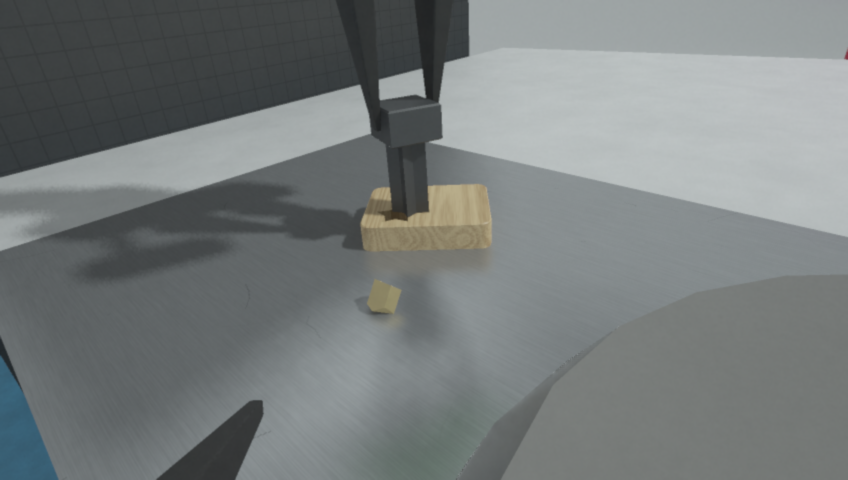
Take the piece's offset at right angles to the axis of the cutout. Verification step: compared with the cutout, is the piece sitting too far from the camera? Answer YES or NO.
YES
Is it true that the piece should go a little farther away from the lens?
No
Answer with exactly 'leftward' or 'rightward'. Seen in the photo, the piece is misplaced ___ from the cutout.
rightward
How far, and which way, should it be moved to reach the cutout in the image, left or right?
10 mm left
